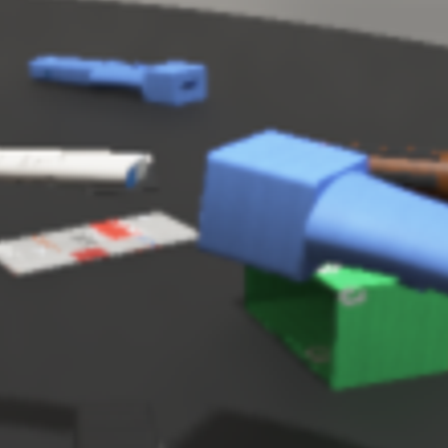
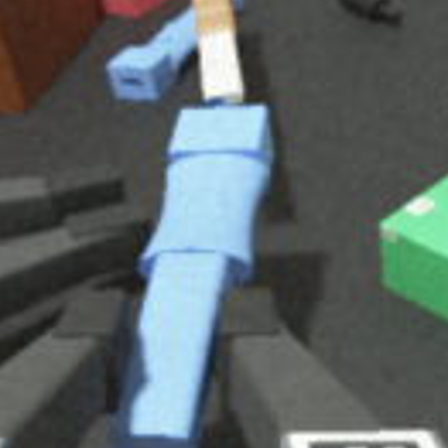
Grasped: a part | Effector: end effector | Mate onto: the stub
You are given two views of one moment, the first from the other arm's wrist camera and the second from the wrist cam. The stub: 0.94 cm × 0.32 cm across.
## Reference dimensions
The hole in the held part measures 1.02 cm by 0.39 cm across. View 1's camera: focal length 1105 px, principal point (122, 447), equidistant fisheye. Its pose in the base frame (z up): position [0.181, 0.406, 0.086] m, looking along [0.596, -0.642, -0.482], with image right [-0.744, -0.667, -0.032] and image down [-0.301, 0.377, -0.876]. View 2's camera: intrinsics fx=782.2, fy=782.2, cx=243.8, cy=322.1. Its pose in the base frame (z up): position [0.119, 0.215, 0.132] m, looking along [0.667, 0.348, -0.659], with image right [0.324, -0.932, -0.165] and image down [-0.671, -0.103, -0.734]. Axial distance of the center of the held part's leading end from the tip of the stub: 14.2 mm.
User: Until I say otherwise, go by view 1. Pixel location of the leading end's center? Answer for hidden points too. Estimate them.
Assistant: (234, 188)
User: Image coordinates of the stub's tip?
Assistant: (136, 171)
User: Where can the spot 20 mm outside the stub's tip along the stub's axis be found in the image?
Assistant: (275, 180)
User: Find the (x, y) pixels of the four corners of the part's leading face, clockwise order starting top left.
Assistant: (207, 152), (270, 130), (257, 219), (194, 251)
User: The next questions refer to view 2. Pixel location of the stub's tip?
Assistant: (224, 99)
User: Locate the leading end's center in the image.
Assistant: (228, 132)
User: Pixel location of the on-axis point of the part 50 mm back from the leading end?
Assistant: (190, 290)
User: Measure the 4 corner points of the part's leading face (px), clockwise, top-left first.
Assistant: (180, 109), (266, 105), (273, 155), (192, 157)
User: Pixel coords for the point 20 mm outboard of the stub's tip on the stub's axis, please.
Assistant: (229, 138)
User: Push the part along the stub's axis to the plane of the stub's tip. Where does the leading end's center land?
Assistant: (224, 105)
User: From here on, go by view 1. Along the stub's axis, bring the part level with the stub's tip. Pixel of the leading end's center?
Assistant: (136, 181)
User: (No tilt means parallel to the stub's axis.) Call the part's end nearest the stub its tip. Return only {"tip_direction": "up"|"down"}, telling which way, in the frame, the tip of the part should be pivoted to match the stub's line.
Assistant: {"tip_direction": "down"}
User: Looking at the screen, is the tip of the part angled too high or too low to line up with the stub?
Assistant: Too high
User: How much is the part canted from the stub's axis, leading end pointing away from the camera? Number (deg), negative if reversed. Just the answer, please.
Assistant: 11
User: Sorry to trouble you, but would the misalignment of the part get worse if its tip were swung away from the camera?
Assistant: Yes
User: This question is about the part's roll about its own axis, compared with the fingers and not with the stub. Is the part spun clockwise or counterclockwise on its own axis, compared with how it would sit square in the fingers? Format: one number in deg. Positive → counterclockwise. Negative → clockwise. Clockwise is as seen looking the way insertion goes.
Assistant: 9
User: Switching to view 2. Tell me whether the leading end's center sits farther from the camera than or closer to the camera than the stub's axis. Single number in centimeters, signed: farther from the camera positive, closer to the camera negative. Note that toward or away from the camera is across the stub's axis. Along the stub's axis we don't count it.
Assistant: 0.15
